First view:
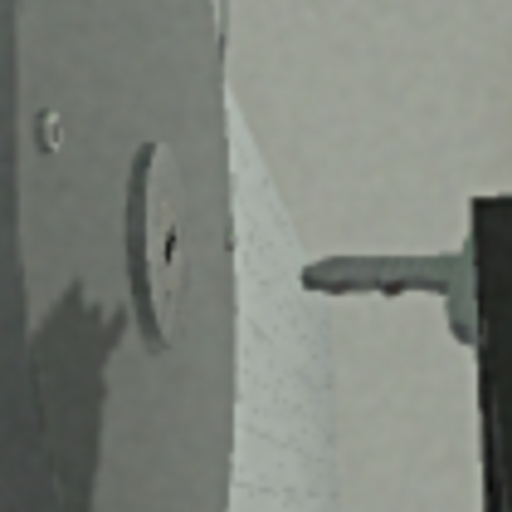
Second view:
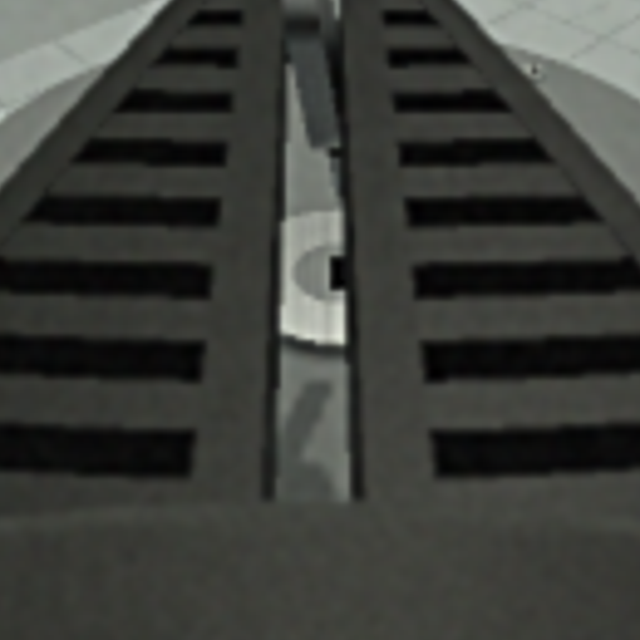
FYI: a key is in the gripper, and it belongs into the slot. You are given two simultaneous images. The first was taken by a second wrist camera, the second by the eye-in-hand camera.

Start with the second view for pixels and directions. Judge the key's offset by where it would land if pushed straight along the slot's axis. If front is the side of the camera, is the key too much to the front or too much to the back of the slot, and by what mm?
Too much to the front, 7.9 mm.
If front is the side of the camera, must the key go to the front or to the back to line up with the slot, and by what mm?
To the back, 7.9 mm.
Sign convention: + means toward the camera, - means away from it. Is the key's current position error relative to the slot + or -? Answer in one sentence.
The error is +.
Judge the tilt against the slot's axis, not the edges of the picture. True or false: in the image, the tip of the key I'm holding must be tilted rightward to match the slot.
False
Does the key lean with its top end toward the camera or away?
toward
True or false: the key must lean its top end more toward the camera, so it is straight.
False
